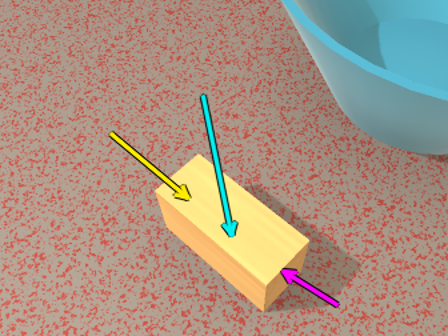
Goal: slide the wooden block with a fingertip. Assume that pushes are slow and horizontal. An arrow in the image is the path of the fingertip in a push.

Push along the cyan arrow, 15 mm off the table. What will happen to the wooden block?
It slides, and turns counterclockwise by about 30° (seen from above).
